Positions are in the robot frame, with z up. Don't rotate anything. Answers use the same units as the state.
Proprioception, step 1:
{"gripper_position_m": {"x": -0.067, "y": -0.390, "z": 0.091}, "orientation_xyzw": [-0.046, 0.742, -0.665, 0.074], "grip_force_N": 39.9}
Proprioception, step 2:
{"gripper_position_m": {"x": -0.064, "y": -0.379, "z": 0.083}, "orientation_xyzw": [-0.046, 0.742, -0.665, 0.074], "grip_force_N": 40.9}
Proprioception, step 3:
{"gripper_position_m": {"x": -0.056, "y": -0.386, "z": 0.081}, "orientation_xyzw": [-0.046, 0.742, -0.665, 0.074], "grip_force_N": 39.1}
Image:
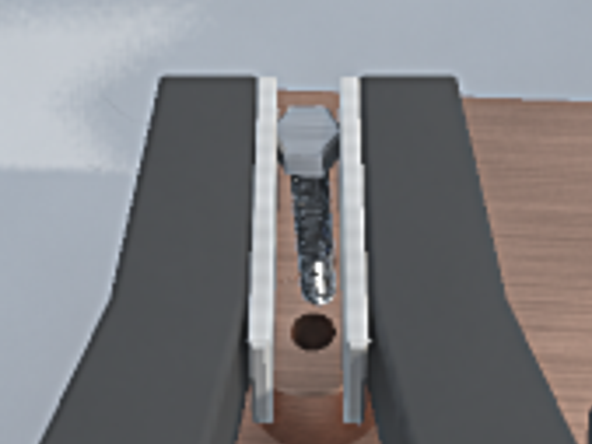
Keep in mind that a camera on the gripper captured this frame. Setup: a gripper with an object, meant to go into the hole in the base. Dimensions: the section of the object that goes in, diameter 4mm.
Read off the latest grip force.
39.1 N
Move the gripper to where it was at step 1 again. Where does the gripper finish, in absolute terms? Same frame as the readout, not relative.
{"x": -0.067, "y": -0.390, "z": 0.091}
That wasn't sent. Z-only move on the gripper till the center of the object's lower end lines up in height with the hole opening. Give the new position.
{"x": -0.056, "y": -0.386, "z": 0.072}
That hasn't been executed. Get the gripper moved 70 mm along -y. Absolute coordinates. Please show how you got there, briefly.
Now at {"x": -0.056, "y": -0.386, "z": 0.081}
Move by {"x": 0.000, "y": -0.070, "z": 0.000}
x: -0.056 + 0.000 = -0.056
y: -0.386 - 0.070 = -0.456
z: 0.081 + 0.000 = 0.081
Answer: {"x": -0.056, "y": -0.456, "z": 0.081}
